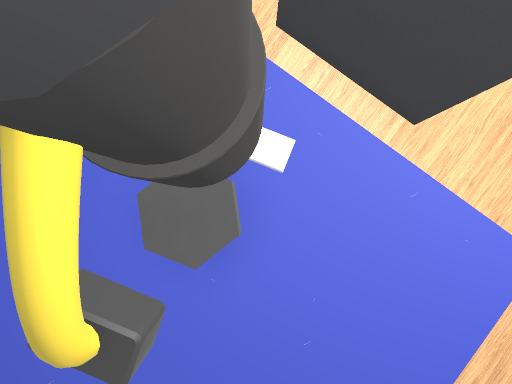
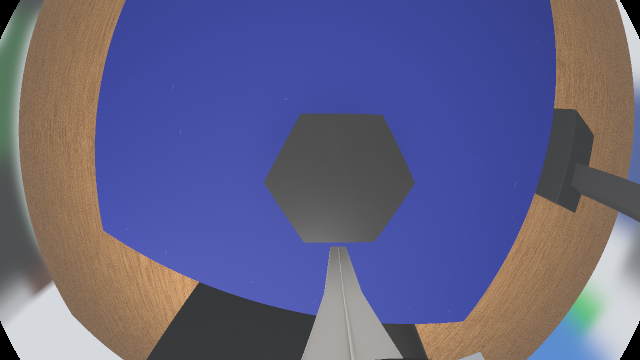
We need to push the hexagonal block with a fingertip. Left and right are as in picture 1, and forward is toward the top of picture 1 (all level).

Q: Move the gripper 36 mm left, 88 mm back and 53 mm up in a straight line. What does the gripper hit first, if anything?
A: The hexagonal block
